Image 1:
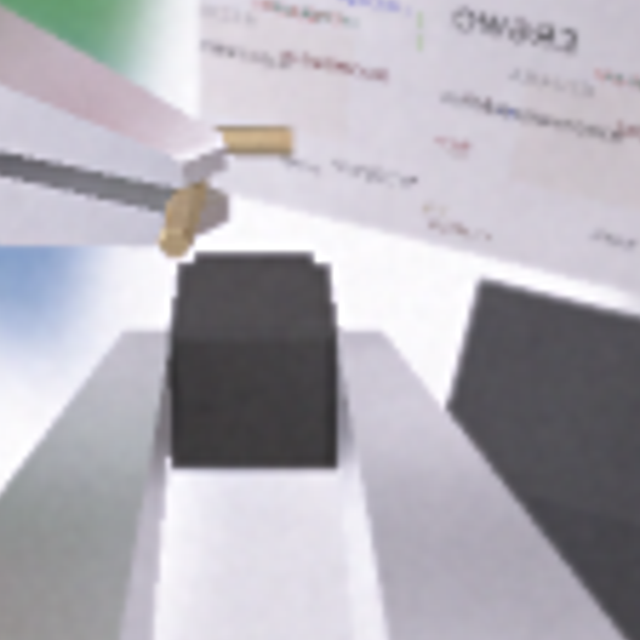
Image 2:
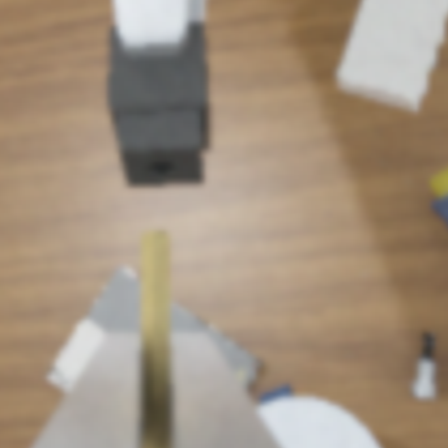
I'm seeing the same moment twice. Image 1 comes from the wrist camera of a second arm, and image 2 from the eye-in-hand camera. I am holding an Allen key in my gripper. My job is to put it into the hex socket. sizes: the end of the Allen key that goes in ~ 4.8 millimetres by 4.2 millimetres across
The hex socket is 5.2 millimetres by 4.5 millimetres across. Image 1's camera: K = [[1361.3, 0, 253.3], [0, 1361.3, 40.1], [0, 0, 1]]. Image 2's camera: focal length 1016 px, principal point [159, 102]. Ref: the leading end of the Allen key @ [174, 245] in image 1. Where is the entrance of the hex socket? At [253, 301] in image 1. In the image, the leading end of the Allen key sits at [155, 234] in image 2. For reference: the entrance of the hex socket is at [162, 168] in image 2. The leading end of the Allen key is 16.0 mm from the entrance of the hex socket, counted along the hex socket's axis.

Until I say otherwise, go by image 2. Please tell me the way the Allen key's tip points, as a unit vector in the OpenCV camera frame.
[0.00, -0.89, 0.46]
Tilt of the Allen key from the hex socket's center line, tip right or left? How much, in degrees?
0 degrees
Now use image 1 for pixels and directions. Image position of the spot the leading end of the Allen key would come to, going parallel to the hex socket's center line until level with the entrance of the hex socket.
[167, 298]
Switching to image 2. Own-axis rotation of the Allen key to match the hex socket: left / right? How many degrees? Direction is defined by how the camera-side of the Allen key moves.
Hard to tell from this view: probably between 16 degrees left and 19 degrees right. I'd look again from closer, or from another side.
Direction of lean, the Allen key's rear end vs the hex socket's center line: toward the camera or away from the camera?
away
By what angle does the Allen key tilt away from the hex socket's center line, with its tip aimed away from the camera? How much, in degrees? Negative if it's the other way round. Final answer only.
-3
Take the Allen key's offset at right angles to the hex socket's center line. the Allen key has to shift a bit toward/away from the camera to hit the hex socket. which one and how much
away, 10.2 mm
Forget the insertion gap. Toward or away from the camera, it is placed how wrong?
Too much toward the camera
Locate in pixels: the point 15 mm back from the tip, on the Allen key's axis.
[156, 334]
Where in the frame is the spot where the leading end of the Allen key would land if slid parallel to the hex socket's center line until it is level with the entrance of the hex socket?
[154, 139]
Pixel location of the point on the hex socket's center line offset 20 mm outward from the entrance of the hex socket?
[164, 284]
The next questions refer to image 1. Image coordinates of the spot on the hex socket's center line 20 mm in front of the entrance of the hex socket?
[253, 235]
